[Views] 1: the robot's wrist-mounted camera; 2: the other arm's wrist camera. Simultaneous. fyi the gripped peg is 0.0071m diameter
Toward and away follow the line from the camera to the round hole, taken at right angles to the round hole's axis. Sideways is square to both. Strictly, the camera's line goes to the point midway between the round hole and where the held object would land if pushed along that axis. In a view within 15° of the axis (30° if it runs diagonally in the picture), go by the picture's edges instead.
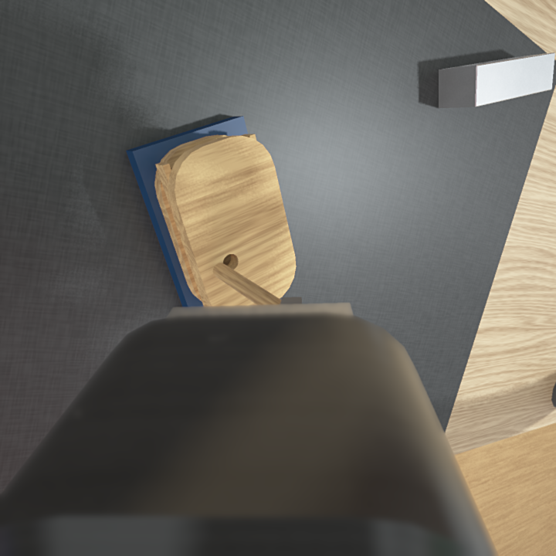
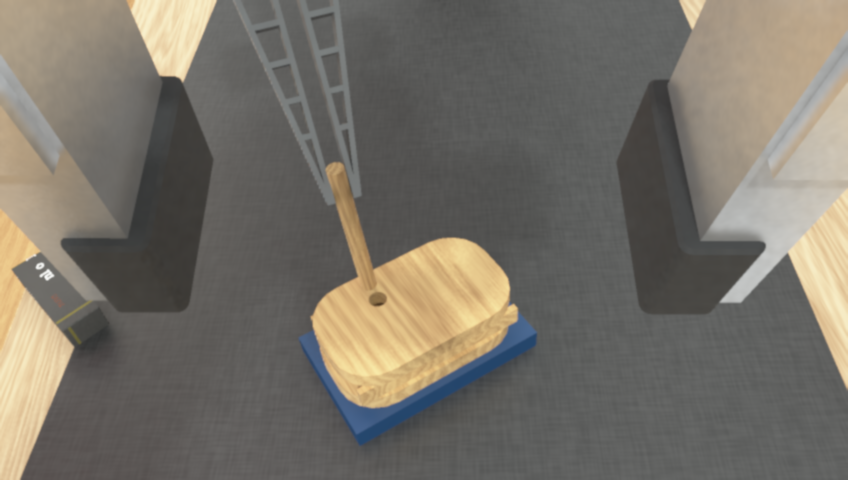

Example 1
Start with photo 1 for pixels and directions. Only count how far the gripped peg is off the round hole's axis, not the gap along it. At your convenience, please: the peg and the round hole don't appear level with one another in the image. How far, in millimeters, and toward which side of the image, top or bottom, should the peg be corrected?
Toward the top, 6 mm

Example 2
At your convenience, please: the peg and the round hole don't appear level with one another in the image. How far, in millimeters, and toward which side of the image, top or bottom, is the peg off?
Toward the bottom, 6 mm

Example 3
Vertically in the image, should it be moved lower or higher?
Higher

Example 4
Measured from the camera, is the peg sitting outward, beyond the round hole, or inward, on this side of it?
Inward

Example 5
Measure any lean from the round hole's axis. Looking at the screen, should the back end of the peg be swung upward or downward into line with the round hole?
upward

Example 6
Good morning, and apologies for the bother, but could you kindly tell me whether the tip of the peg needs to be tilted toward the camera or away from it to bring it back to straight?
Away

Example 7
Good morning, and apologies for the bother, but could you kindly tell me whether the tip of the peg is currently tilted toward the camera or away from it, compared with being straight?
Toward
